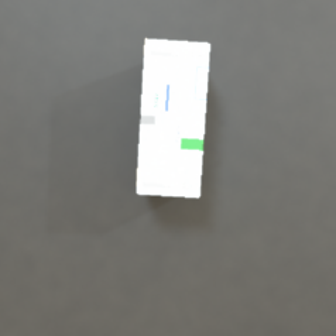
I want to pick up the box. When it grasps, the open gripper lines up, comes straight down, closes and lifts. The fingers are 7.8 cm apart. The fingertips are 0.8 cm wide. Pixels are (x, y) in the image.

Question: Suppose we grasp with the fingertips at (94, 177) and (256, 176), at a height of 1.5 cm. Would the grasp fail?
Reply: No.
